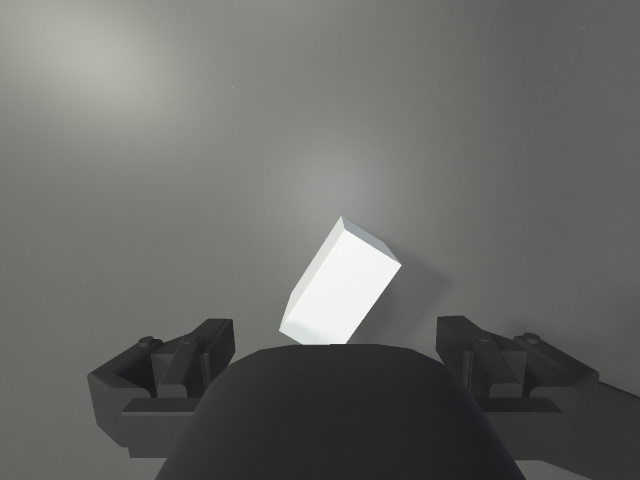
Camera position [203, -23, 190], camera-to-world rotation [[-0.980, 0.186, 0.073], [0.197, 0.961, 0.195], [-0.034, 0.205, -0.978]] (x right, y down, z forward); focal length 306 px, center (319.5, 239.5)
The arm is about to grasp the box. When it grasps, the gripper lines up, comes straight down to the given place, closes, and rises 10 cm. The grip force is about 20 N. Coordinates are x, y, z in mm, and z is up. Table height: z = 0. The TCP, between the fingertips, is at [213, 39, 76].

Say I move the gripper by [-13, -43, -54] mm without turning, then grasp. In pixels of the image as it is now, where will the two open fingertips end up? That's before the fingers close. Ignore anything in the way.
[267, 211] and [417, 207]

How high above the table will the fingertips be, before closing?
22 mm

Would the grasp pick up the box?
No.
